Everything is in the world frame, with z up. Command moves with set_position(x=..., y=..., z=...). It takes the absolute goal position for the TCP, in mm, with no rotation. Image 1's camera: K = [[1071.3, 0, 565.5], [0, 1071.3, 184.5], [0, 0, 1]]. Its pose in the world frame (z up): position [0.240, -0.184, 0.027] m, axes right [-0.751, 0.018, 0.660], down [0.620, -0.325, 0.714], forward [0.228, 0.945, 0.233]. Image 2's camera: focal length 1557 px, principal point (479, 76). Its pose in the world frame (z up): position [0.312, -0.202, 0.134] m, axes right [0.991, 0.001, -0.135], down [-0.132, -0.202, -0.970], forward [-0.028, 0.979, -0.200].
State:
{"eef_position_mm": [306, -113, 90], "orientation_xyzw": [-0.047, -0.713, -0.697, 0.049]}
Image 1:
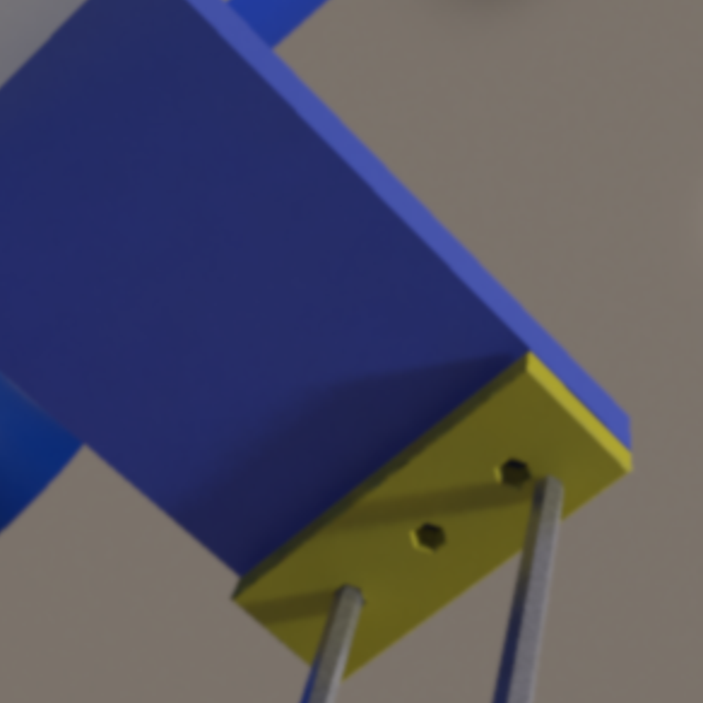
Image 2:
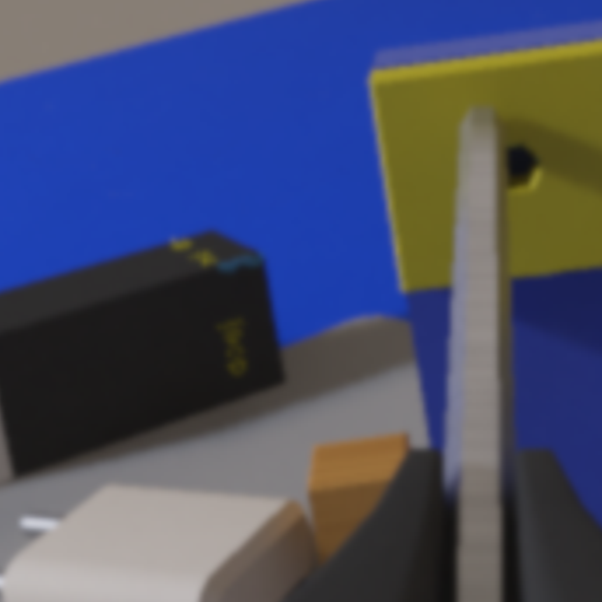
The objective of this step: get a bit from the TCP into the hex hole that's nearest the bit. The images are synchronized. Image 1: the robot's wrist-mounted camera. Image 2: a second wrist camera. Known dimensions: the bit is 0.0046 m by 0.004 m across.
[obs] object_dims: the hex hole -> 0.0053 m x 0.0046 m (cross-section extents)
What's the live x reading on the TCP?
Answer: 306 mm
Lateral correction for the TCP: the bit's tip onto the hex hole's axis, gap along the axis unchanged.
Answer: set_position(x=309, y=-113, z=85)
